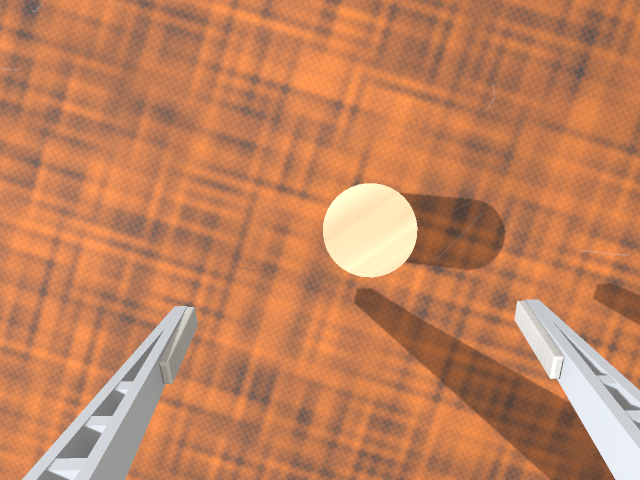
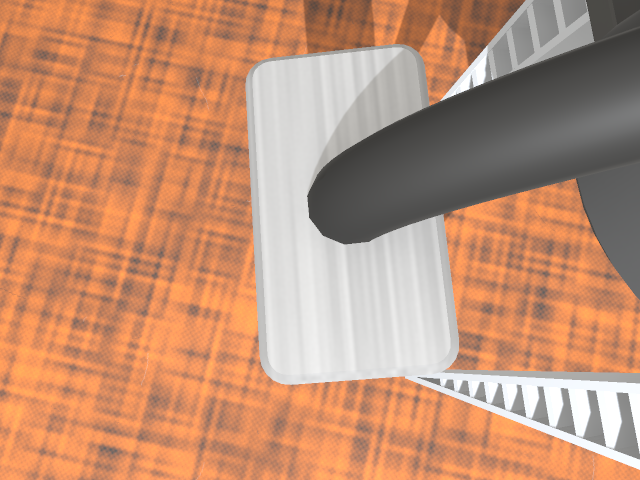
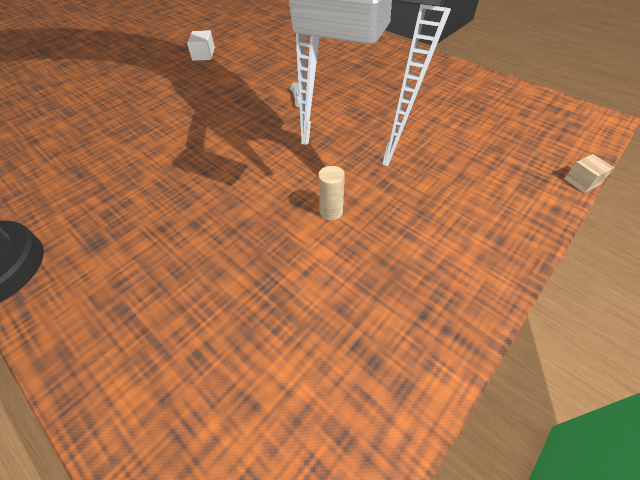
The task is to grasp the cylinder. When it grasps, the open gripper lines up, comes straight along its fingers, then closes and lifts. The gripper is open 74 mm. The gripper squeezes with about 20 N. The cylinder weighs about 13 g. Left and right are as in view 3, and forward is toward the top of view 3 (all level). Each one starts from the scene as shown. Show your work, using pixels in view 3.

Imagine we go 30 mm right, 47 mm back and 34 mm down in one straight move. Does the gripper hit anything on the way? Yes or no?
Path of the gripper's tip: (344, 153) to (378, 216)
Height above the table: 62 mm to 28 mm
After 30 mm, a finger hits the cylinder at (321, 172).
Answer: Yes

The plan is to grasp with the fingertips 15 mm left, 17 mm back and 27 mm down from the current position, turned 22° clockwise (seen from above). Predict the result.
Open fingertips: (302, 169) and (357, 207)
Their height above the table: 35 mm
Way in: clear.
The fingers overlap it by 17 mm from their tips.
Width at the pads: 23 mm
Once gripped, the pads press on it head-on.
Weight: about 13 g
Center of mass: (331, 193)
The pads can hold that.
Answer: It's held firmly, and lifts cleanly.
